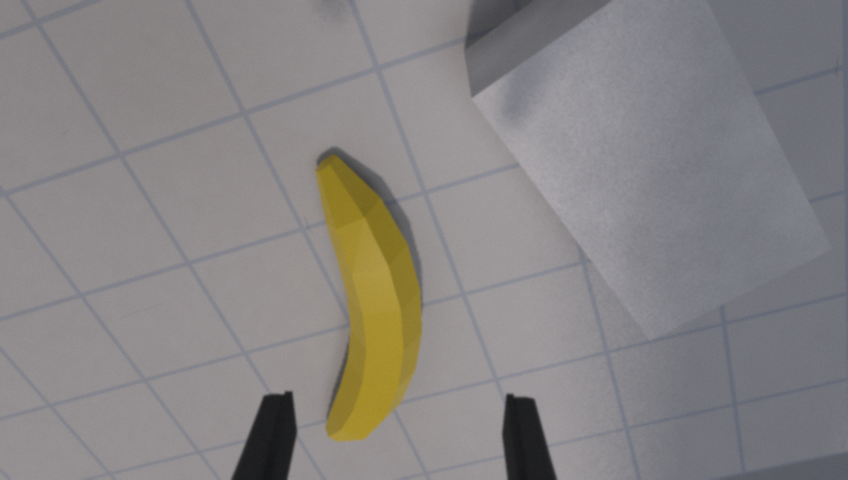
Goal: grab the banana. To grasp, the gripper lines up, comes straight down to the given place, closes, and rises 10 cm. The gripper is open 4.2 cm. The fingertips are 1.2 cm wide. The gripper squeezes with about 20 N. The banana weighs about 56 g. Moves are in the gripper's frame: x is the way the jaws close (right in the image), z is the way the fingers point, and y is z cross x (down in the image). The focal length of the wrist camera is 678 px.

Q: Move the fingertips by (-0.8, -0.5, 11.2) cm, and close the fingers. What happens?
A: The fingers miss it, and close on air.
